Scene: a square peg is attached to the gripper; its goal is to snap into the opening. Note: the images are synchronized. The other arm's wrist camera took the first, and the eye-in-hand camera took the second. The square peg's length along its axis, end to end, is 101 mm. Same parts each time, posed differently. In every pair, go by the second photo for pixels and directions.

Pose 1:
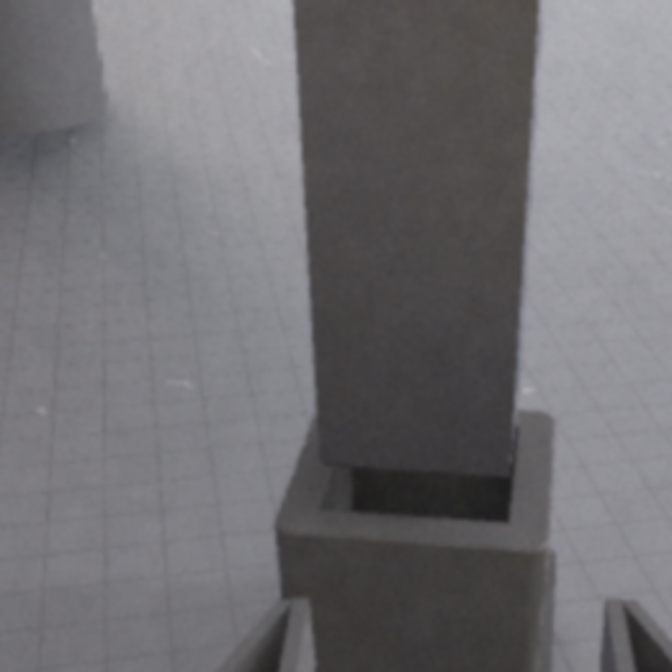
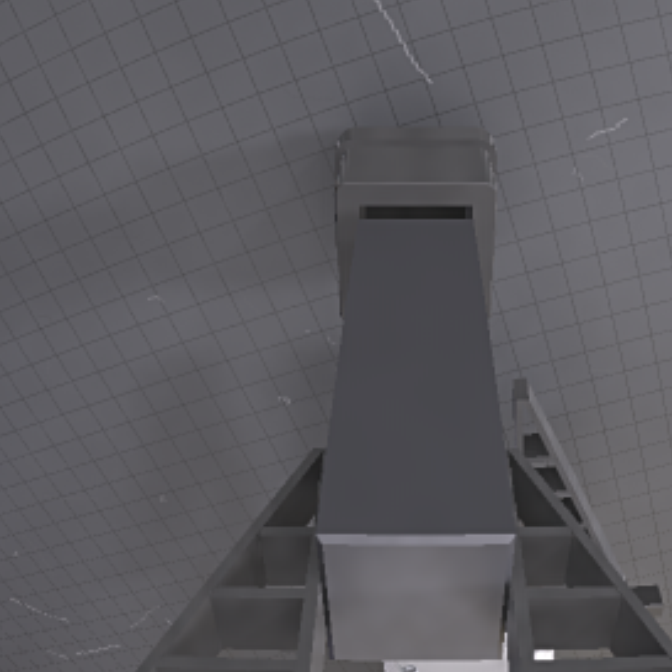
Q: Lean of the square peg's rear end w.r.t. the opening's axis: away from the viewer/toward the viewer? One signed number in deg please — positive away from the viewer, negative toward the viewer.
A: 0.0

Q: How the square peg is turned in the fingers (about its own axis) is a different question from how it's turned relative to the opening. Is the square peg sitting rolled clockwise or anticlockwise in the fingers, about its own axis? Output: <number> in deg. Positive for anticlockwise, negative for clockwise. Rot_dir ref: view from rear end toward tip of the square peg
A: 0.0

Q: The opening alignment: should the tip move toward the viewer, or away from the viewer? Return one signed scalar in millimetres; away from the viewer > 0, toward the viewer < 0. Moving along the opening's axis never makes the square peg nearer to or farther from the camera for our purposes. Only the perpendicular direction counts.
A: 0

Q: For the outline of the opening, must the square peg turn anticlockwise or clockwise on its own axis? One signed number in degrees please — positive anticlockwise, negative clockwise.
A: 0.0

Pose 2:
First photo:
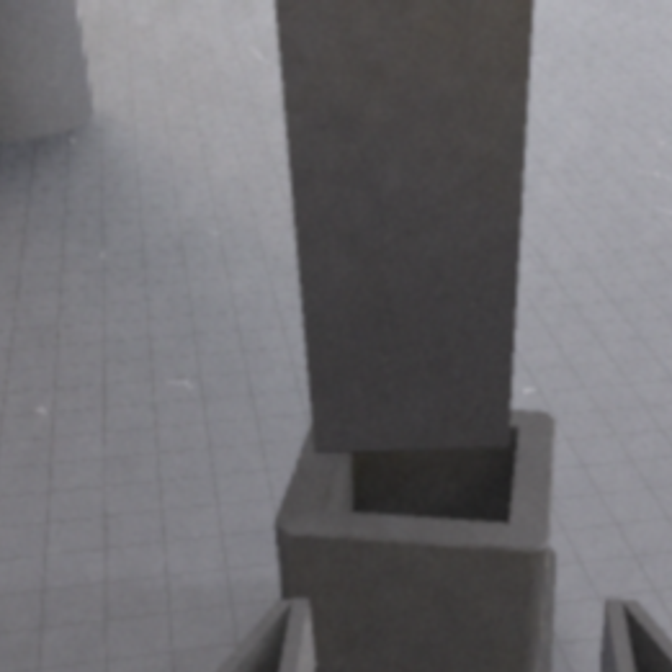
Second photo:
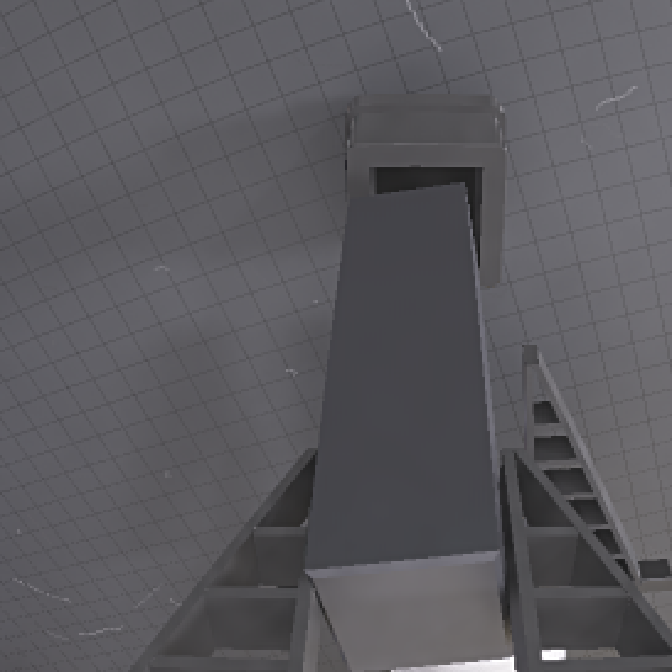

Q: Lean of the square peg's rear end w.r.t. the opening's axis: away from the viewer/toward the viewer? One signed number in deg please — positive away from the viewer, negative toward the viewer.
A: +6.2

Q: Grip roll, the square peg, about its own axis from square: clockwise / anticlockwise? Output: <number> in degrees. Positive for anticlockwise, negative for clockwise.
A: +9.4

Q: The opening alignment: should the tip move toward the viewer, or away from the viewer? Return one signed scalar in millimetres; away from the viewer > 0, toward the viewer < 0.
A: 0

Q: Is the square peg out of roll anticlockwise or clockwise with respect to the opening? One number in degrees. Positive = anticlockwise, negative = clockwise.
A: +9.4
